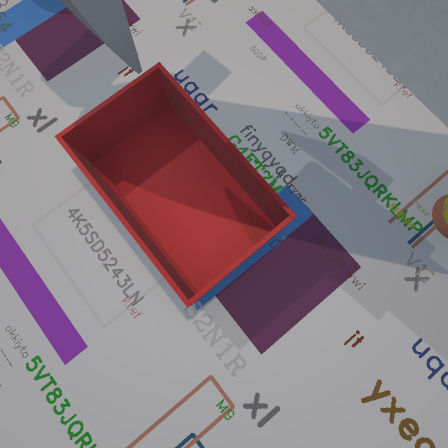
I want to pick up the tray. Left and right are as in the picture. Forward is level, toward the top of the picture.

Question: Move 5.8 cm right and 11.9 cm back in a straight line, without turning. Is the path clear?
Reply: Yes
